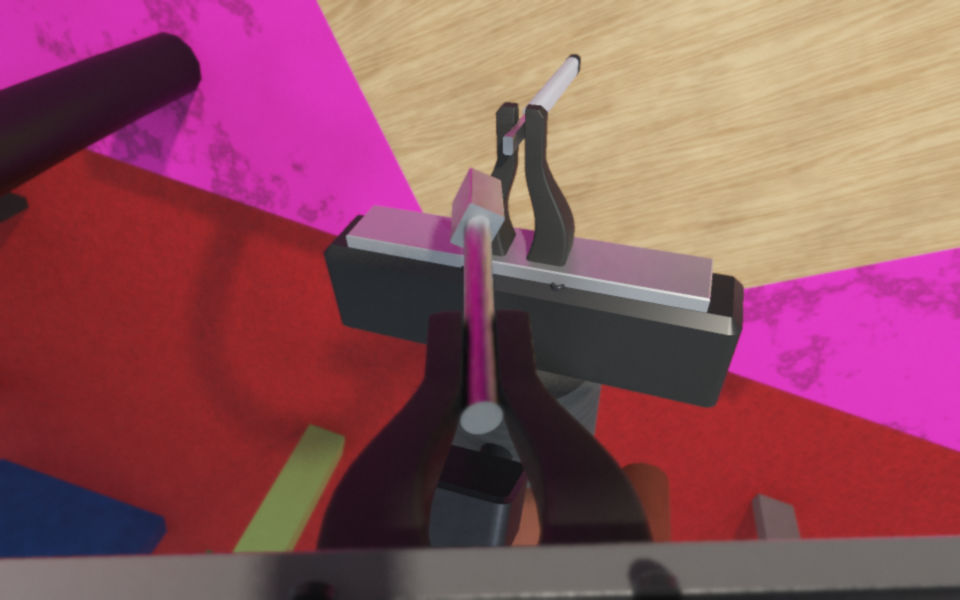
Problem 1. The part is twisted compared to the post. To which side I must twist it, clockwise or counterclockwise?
Counterclockwise

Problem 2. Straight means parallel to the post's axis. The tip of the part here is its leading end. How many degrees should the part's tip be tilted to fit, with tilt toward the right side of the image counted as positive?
20.4°

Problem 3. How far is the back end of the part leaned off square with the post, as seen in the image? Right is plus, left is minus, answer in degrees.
20.4°

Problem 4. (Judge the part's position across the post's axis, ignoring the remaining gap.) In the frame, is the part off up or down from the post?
down

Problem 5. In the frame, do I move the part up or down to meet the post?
up

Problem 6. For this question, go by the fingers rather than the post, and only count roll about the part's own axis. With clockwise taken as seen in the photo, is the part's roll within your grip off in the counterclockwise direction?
No

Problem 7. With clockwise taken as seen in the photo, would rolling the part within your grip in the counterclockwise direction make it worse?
No
